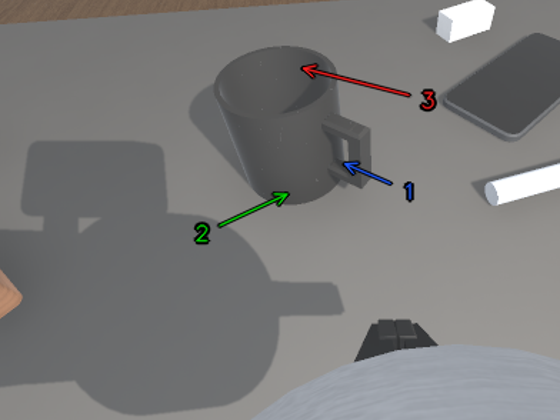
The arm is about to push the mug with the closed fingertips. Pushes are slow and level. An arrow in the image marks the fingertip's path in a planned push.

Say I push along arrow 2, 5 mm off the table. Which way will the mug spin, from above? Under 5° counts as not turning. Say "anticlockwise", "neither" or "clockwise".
anticlockwise

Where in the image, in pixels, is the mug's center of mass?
(295, 137)

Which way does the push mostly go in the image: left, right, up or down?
right
